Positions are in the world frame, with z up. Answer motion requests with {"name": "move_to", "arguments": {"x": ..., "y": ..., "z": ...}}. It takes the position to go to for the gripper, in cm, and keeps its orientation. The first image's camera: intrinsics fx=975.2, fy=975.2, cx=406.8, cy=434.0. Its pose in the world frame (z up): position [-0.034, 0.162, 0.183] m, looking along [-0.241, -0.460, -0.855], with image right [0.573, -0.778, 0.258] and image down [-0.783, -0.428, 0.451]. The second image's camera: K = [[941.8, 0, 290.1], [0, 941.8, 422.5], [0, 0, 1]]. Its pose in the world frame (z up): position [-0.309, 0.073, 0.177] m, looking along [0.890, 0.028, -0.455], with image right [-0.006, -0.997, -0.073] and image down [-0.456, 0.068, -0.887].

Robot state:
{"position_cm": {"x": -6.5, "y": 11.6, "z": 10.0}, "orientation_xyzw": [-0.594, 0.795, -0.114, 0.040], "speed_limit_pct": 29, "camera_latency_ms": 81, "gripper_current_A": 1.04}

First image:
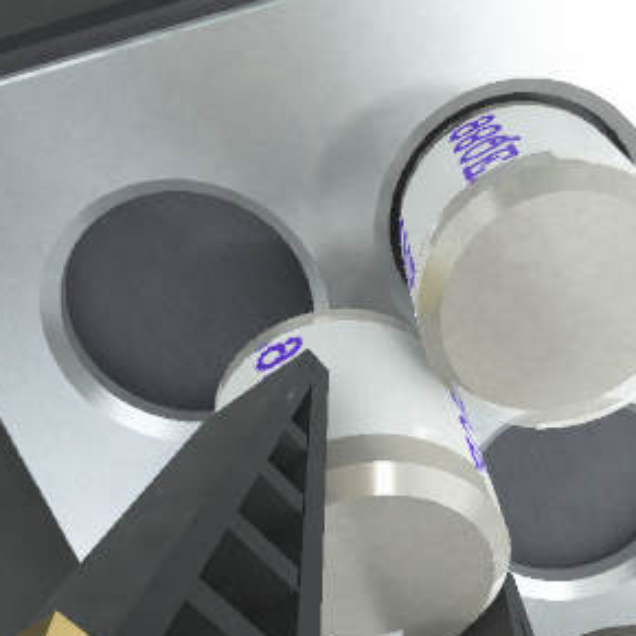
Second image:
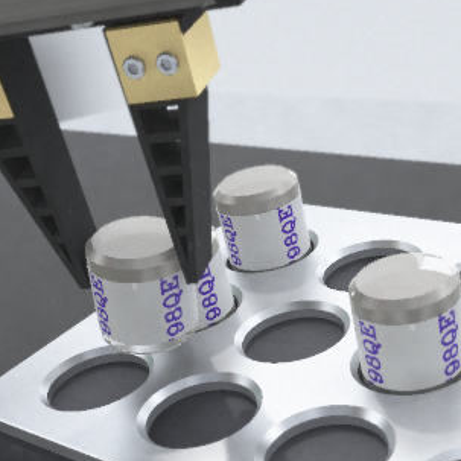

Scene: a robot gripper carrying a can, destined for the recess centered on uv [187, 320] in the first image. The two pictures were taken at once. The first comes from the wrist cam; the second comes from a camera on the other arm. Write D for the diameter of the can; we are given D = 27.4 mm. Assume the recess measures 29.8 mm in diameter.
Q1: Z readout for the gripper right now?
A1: 10.0 cm
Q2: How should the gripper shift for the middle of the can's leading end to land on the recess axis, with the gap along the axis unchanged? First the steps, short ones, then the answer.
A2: Now at {"x": -6.5, "y": 11.6, "z": 10.0}
Move by {"x": -0.4, "y": 1.8, "z": -0.3}
x: -6.5 - 0.4 = -6.9
y: 11.6 + 1.8 = 13.4
z: 10.0 - 0.3 = 9.7
Answer: {"name": "move_to", "arguments": {"x": -6.9, "y": 13.4, "z": 9.7}}
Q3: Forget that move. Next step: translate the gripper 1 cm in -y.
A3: {"name": "move_to", "arguments": {"x": -6.5, "y": 10.6, "z": 10.0}}
